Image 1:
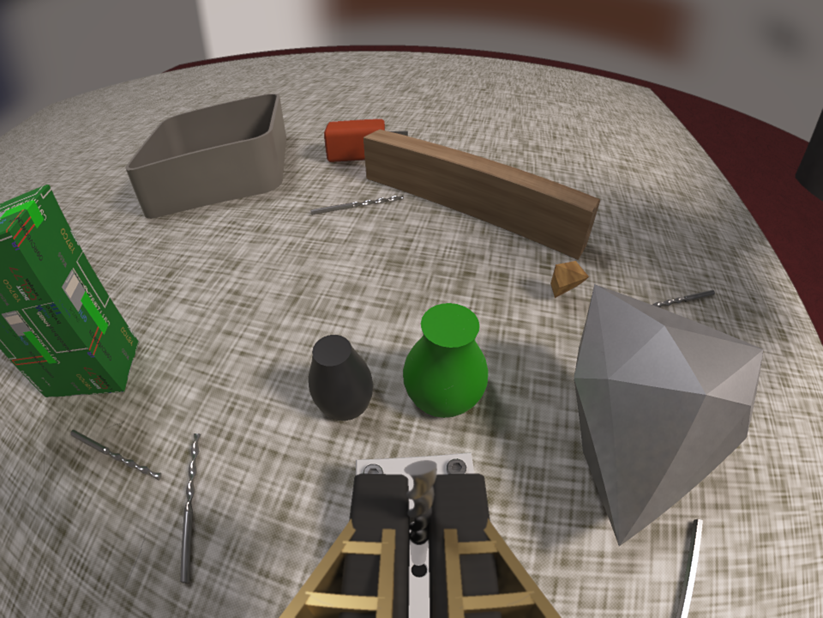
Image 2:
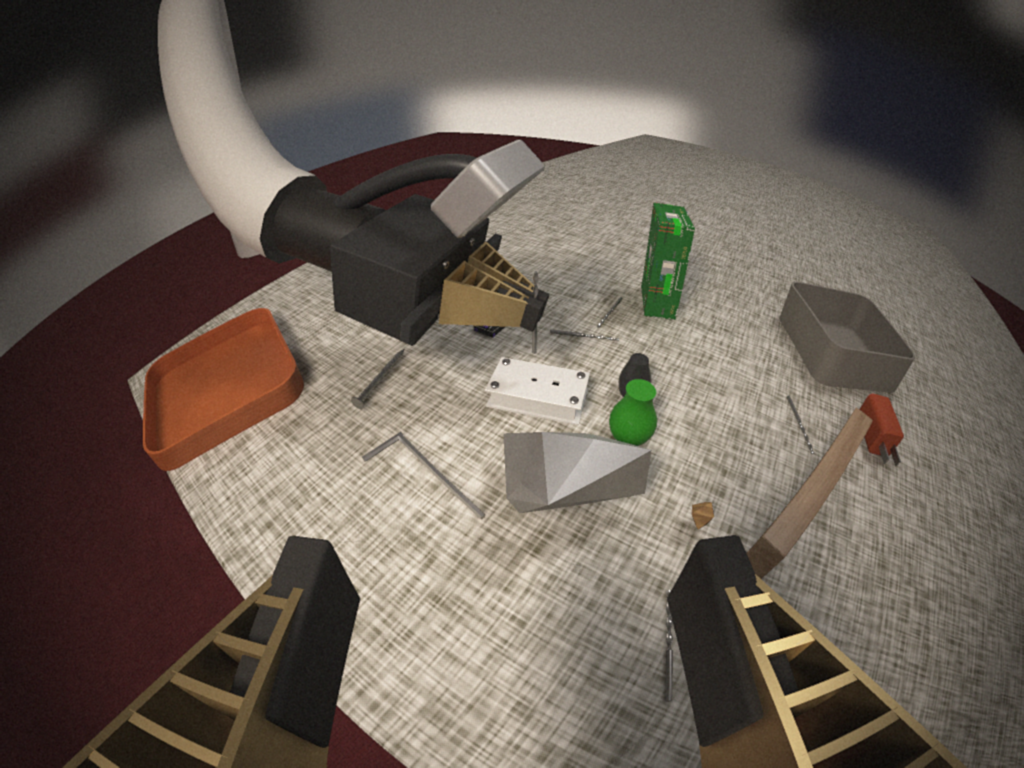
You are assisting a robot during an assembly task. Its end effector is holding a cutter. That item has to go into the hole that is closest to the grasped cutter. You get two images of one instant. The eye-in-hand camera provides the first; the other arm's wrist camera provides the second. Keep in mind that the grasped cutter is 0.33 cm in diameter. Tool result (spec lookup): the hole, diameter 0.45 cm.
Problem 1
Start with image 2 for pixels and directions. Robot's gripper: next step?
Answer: It's lined up and straight, so guide it straight in.
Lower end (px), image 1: (418, 558)
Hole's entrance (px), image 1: (419, 569)
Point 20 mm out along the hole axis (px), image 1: (419, 559)
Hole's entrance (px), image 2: (534, 379)
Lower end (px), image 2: (534, 352)
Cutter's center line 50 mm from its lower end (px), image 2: (535, 284)
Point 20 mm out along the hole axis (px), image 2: (534, 356)
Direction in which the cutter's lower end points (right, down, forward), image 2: [0.02, 0.74, 0.68]
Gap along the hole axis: 23 mm
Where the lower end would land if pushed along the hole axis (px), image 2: (534, 378)
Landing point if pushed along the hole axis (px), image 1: (418, 570)
